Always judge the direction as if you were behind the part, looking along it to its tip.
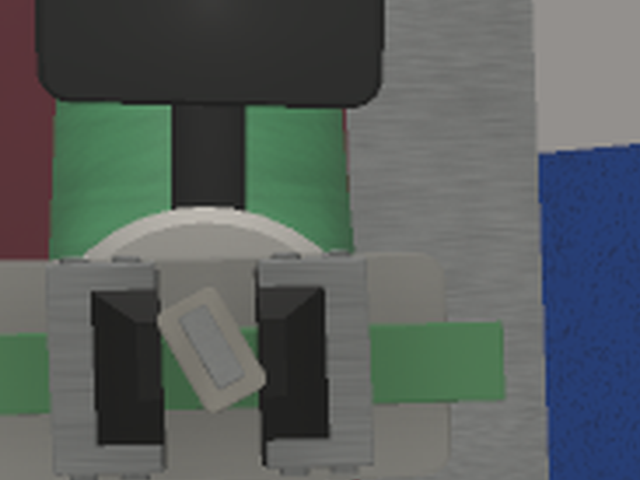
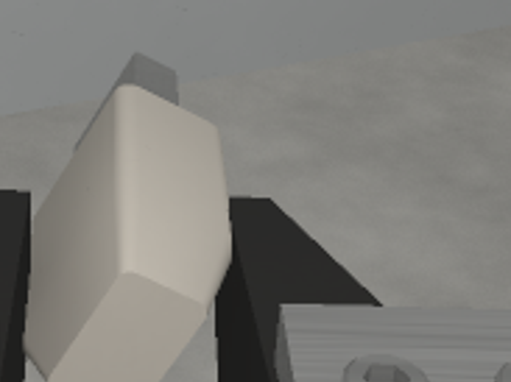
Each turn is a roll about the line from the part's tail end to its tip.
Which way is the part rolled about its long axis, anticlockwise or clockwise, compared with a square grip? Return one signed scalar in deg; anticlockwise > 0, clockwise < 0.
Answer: -27
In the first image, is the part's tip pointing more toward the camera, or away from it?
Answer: toward
